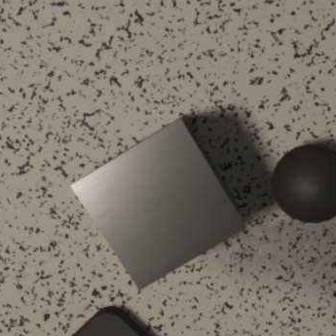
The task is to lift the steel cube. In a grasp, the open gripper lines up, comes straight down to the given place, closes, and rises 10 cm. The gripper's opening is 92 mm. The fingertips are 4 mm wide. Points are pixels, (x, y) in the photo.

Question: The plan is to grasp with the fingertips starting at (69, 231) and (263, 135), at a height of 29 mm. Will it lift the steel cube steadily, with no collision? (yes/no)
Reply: yes
